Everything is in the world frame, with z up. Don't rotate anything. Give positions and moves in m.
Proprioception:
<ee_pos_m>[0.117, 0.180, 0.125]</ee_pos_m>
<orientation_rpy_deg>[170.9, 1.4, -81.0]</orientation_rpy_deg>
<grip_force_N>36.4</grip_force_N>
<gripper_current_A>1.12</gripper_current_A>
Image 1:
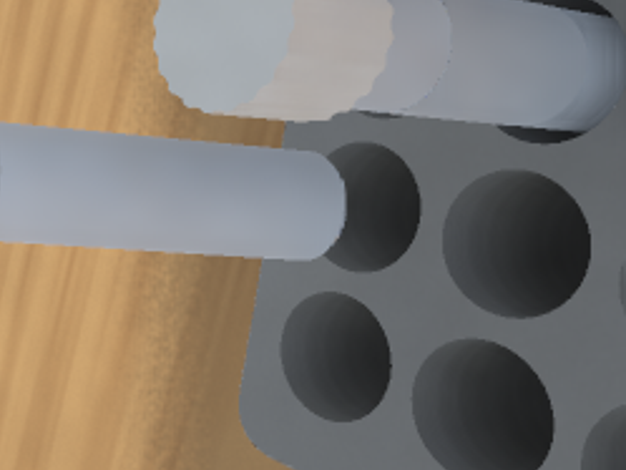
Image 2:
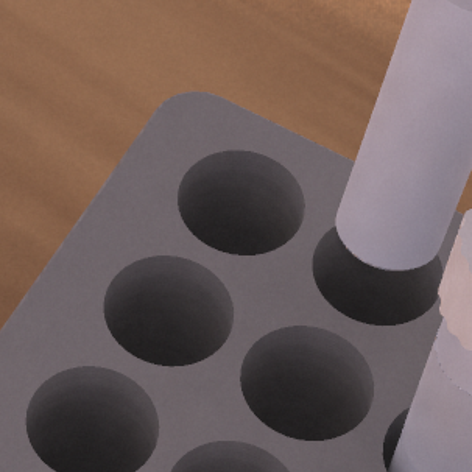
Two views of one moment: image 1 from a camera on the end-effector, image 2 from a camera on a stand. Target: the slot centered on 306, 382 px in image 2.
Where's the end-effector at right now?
[0.117, 0.180, 0.125]
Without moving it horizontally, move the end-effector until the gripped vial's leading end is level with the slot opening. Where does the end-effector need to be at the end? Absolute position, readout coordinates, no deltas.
[0.117, 0.180, 0.113]
